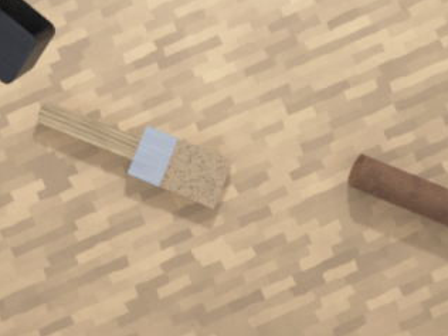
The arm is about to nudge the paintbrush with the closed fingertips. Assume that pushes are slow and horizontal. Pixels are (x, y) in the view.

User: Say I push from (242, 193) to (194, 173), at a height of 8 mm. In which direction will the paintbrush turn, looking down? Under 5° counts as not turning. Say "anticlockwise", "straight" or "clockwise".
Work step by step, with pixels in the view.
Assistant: In the view, it goes mostly left.
The center of mass is at (143, 152).
The push's line passes through the center of mass.
Pushing left, through the center of mass, slides it with almost no turn.
Answer: straight
